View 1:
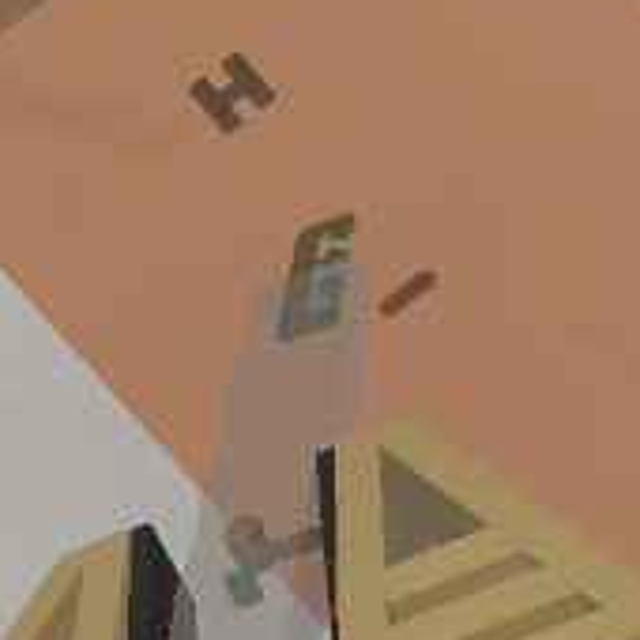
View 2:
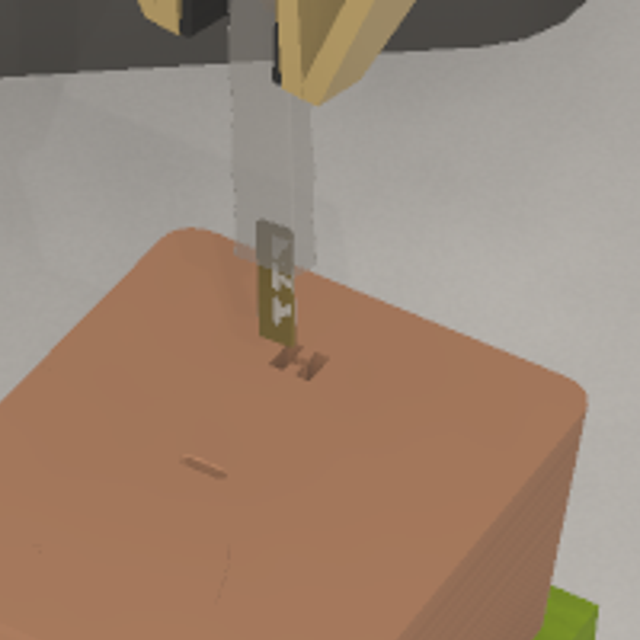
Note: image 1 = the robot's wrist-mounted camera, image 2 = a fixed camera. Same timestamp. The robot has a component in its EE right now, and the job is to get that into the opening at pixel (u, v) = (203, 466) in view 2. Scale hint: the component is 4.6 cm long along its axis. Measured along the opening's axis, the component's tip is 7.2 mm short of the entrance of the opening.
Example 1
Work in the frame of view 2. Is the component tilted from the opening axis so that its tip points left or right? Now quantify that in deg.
Right, 8.6°
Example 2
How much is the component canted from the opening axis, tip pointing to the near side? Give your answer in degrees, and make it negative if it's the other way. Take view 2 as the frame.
+8.6
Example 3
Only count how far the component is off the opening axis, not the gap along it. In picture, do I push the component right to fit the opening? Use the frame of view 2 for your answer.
No
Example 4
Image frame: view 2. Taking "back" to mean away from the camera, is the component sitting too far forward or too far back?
too far back
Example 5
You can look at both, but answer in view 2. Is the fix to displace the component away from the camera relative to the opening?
No
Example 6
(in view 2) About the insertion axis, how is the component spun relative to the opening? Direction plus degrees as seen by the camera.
CW 11.9°
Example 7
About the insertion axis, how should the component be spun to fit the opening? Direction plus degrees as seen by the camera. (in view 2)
CCW 11.9°
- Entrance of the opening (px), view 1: [407, 295]
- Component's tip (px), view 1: [327, 227]
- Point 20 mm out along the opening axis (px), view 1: [456, 477]
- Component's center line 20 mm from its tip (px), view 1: [286, 430]
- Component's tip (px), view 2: [277, 339]
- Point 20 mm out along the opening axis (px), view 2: [230, 273]
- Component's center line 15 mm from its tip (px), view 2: [273, 177]
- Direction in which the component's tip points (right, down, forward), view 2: [0.04, 0.82, 0.57]
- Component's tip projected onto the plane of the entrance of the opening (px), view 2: [267, 407]
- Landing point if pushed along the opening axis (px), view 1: [315, 171]
